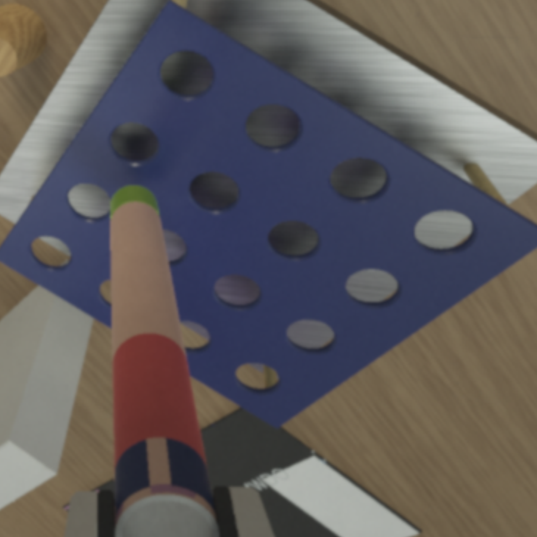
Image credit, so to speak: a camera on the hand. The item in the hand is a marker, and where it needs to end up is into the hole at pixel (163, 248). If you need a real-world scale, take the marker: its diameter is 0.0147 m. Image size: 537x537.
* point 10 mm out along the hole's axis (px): (160, 270)
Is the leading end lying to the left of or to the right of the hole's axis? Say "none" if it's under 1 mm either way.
left
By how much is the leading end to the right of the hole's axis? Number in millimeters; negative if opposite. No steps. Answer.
-11.5
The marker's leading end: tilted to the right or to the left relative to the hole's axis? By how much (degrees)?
9 deg left
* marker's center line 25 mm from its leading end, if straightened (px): (121, 266)
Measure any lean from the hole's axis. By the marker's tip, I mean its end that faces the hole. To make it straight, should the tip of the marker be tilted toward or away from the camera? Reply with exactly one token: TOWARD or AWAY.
TOWARD
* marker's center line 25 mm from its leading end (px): (138, 252)
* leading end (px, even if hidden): (133, 205)
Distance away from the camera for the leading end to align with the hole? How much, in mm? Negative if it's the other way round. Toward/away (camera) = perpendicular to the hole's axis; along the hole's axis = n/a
23.9
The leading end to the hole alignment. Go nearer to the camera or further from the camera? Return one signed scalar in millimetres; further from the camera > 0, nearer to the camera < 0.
23.9
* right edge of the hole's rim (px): (185, 253)
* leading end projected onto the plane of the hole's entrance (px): (137, 185)
